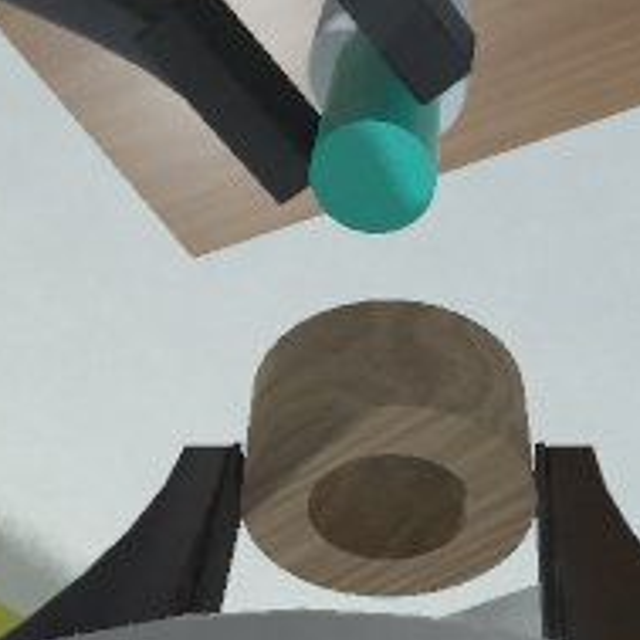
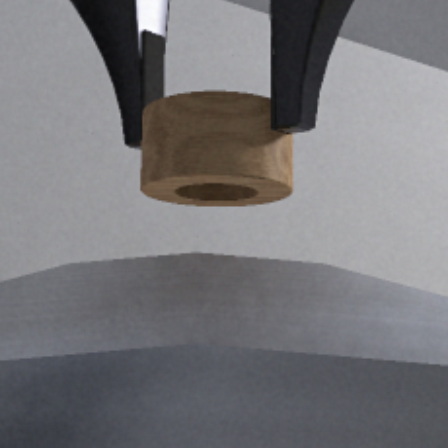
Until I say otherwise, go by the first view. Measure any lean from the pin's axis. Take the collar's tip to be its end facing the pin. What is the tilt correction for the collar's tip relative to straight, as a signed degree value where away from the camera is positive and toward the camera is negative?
+6°

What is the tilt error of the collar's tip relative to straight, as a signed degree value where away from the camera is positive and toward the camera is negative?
-6°

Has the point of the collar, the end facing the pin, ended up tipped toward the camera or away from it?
Toward the camera

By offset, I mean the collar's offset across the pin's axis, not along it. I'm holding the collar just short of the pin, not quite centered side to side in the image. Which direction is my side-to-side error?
Rightward.

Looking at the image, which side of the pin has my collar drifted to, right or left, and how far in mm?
Right, 5 mm

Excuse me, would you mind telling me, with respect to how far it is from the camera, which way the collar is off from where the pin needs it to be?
Too far from the camera

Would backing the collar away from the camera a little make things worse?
Yes

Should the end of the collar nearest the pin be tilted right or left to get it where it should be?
right

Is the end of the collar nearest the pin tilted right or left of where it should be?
left
